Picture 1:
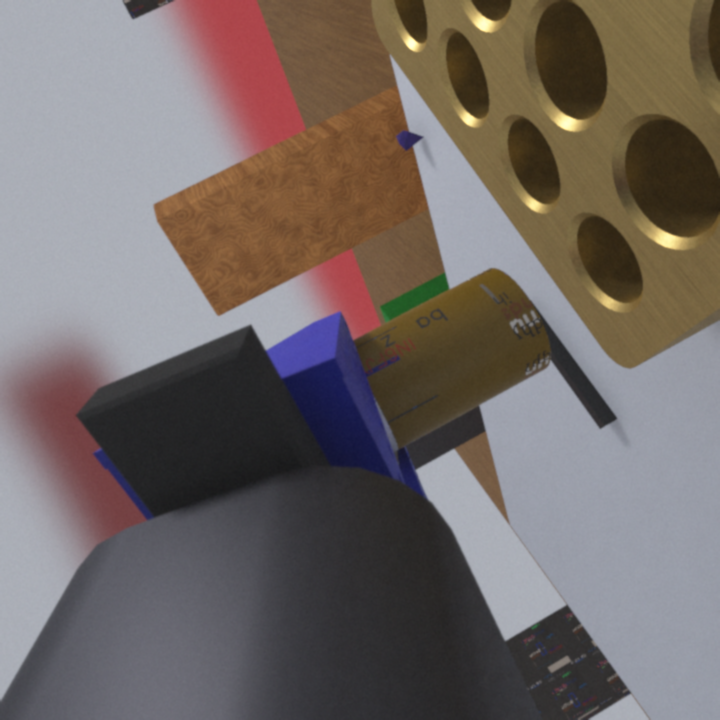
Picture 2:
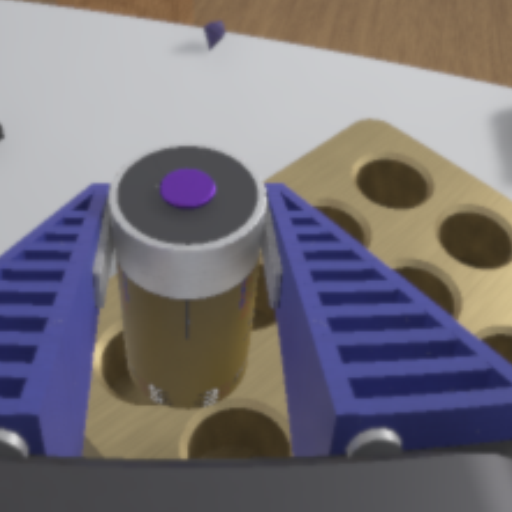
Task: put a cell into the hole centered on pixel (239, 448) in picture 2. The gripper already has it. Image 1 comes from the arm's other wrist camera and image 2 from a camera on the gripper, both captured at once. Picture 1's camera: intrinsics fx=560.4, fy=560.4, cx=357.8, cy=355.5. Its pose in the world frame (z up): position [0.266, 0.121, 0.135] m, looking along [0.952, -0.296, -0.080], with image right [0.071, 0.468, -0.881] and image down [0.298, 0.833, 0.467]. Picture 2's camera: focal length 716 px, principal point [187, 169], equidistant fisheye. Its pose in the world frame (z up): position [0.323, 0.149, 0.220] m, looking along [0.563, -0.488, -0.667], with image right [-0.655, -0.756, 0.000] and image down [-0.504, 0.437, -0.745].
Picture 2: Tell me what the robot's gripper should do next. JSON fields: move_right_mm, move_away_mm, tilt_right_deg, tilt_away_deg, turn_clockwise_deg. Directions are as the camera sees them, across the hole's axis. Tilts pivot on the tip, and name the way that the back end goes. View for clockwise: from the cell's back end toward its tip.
{"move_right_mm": 13.7, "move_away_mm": -1.5, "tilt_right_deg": 0, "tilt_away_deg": 0, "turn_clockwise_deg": 0}

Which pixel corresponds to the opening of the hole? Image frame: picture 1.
[661, 184]

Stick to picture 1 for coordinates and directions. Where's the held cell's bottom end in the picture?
[516, 318]

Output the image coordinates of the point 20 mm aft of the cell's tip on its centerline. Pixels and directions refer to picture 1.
[440, 359]

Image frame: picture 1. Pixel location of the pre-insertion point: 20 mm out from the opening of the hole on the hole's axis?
[584, 225]

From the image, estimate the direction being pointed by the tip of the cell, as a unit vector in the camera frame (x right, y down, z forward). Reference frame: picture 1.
[0.88, -0.47, 0.08]

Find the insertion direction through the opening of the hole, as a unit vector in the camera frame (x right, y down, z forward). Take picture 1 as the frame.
[0.88, -0.47, 0.08]

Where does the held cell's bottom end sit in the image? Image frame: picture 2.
[187, 358]

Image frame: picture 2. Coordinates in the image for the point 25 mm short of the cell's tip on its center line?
[187, 286]

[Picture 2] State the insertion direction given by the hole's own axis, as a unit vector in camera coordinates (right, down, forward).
[0.00, 0.74, 0.67]

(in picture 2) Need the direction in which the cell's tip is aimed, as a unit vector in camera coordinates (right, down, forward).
[0.00, 0.74, 0.67]

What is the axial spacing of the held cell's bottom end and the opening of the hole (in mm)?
40.0

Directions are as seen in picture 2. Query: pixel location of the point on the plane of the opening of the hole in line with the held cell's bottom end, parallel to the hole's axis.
[187, 440]

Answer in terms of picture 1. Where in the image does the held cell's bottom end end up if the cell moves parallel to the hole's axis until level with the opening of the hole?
[664, 239]
